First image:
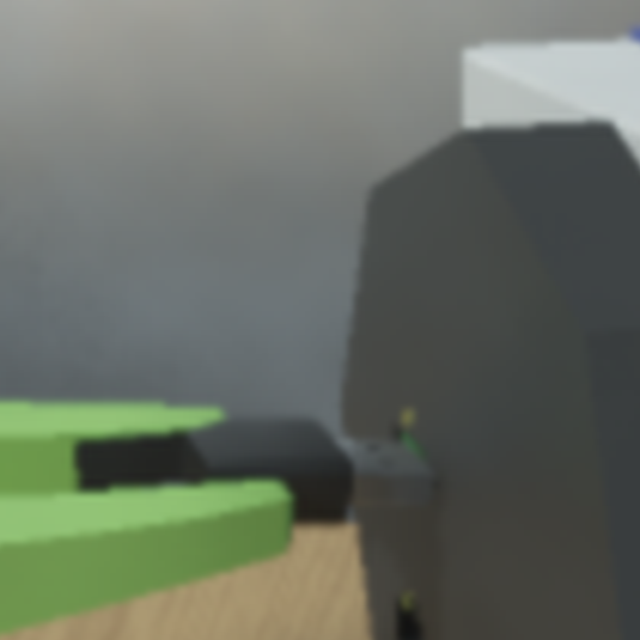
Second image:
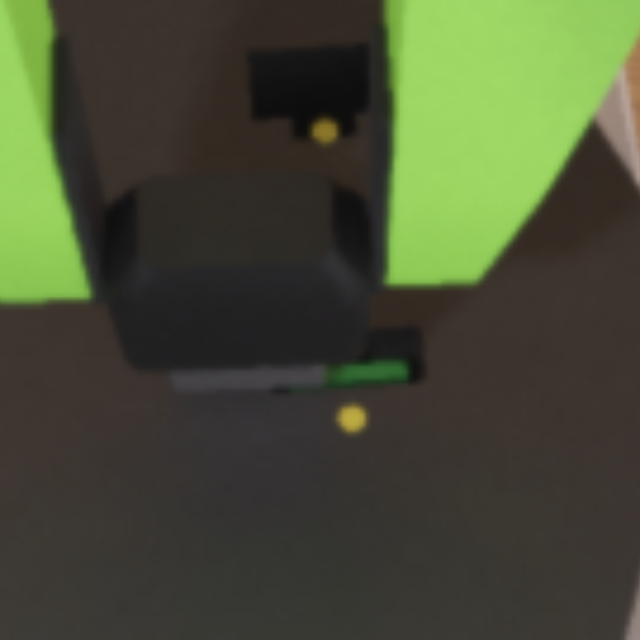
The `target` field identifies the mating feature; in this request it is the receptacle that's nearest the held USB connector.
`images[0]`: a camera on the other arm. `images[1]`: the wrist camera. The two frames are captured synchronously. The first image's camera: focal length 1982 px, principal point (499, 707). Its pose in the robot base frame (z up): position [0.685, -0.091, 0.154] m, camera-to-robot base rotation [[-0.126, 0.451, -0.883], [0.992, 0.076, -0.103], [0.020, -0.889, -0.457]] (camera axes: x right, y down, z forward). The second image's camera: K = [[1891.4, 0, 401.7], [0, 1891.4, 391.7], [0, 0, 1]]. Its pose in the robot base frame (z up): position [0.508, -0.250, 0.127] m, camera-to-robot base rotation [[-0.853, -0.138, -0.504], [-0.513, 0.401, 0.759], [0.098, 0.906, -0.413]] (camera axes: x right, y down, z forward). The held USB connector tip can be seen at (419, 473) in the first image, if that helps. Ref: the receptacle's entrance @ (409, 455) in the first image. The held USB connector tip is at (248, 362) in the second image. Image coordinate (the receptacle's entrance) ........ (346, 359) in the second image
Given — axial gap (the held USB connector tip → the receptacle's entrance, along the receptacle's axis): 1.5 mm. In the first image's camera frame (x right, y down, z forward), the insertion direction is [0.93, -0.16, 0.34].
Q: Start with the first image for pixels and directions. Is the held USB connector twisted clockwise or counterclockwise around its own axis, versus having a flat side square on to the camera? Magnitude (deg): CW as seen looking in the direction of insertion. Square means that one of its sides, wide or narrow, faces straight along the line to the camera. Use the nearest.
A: Can't tell exactly from this view: somewhere between 30.0 degrees clockwise and 2.0 degrees counterclockwise. I'd look again from closer, or from another side.
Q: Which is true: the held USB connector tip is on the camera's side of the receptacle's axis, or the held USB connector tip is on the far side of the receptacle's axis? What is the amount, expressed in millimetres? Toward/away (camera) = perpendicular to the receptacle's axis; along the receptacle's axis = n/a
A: 7.4 mm to the camera's side
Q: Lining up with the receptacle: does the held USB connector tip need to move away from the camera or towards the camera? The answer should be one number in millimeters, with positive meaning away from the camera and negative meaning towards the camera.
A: 7.4
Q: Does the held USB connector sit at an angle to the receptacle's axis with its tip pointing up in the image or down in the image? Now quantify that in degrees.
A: 7.5 degrees down
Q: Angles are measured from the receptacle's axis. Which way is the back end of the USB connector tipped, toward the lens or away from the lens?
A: Toward the lens
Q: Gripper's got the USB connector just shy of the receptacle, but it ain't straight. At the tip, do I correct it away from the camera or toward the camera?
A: Toward
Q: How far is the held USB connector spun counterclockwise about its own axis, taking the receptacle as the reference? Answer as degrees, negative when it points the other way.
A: -2.0
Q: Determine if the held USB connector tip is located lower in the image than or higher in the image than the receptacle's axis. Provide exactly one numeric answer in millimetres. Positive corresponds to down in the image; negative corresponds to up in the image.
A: 2.5
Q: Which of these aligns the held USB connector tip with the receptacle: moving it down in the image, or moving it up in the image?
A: Up
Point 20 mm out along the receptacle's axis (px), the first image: (266, 472)
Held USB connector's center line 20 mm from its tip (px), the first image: (272, 470)
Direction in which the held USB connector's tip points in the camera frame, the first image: [0.92, -0.03, 0.40]
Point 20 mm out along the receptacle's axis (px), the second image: (347, 237)
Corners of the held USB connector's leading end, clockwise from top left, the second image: (172, 338), (322, 332), (325, 386), (173, 392)
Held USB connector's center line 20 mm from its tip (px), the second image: (240, 274)
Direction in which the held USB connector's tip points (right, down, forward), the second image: [-0.05, 0.29, 0.96]
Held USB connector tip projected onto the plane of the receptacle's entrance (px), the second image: (249, 370)
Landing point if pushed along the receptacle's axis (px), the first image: (430, 472)
